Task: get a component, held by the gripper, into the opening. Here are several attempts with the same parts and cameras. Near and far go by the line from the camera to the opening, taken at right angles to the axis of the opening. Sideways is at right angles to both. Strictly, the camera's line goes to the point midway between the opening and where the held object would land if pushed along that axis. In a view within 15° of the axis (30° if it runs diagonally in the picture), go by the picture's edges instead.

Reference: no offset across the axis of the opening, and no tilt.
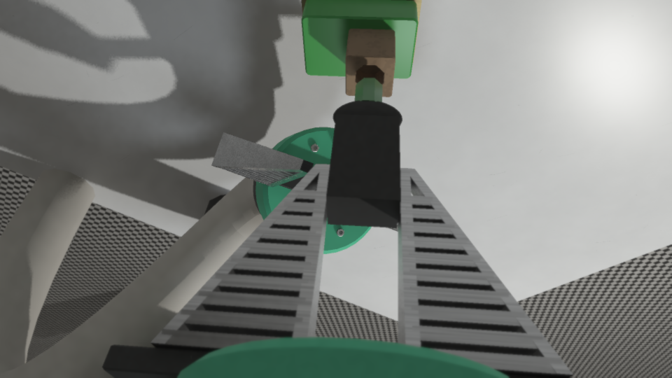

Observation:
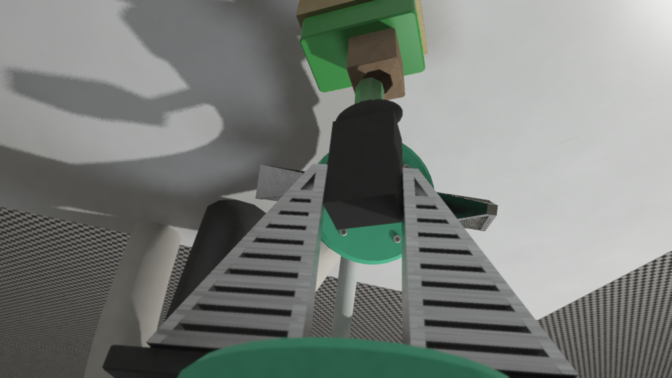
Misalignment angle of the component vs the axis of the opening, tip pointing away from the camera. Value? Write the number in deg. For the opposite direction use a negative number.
1.0
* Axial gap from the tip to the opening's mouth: 0.3 mm

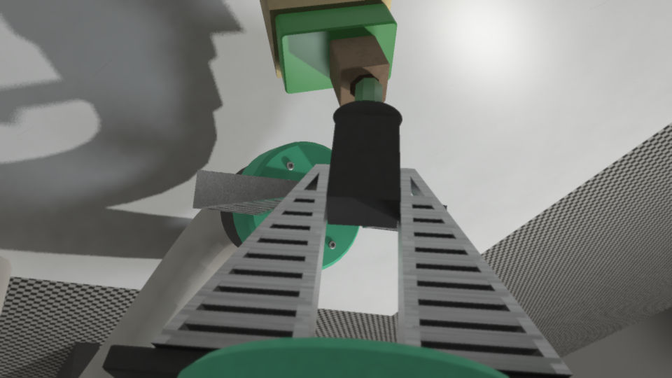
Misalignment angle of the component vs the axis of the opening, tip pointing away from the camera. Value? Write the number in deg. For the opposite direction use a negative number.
6.9
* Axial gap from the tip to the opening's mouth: 1.7 mm

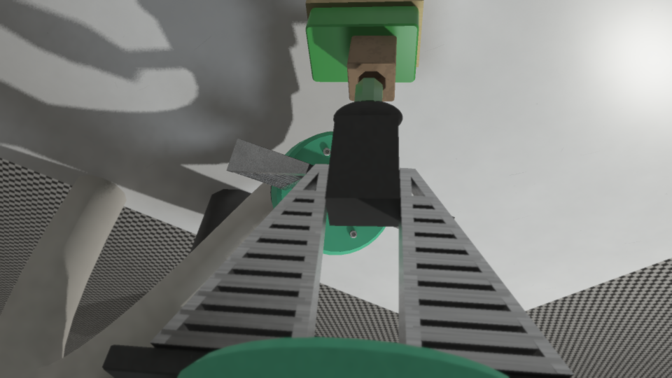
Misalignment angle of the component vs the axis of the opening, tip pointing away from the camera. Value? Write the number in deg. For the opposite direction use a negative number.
0.2
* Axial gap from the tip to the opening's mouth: 9.7 mm
